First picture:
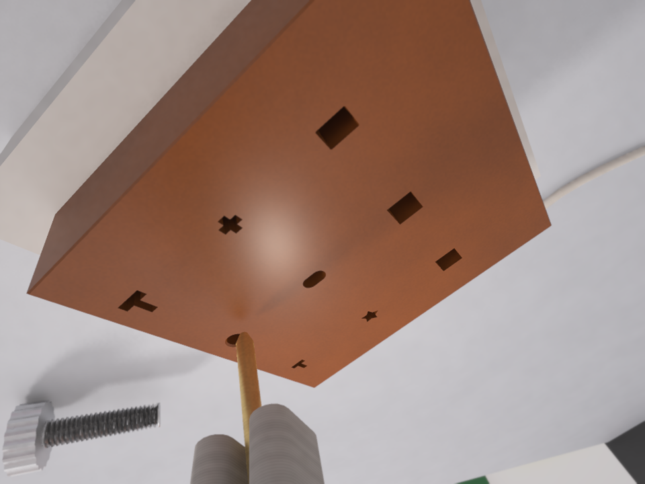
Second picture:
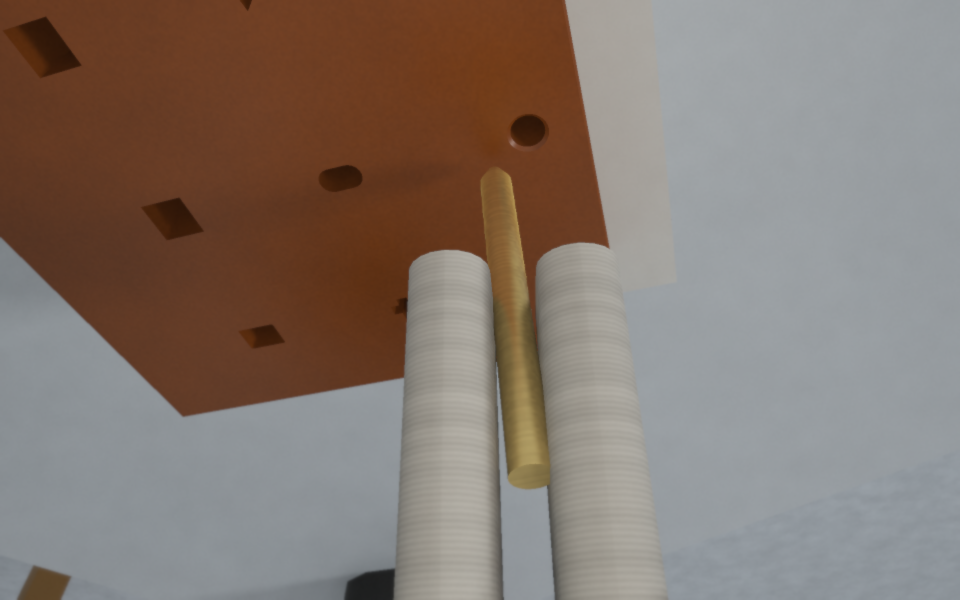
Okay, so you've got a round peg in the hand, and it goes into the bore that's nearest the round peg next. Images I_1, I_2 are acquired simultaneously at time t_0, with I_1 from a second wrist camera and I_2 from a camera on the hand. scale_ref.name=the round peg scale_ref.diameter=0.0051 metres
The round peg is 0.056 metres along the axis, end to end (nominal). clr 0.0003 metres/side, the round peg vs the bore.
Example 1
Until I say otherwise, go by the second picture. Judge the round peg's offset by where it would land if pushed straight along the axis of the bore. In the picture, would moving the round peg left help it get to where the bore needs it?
No
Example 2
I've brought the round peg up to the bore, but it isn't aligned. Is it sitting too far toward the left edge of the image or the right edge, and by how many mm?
The left edge, 6 mm
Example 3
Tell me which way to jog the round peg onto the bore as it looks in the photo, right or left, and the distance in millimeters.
Right, 6 millimeters
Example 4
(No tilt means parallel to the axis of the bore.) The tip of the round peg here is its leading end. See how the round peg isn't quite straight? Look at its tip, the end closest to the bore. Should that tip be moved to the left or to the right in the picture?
Right
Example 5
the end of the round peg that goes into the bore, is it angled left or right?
left
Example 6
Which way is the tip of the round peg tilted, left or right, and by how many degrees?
Left, 3 degrees
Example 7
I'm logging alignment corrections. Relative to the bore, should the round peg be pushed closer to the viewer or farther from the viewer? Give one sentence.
It should be pushed closer to the viewer.
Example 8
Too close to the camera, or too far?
Too far.
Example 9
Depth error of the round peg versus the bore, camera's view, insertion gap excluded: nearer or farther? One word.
farther
